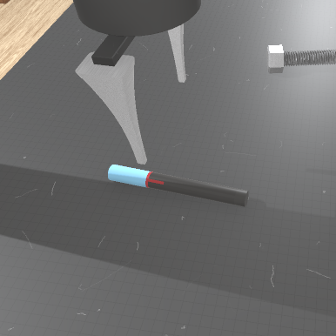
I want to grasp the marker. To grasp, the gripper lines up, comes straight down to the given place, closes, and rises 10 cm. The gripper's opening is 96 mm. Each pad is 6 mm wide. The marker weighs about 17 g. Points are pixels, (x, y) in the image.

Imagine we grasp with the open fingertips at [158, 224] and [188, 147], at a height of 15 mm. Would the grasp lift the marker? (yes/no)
no
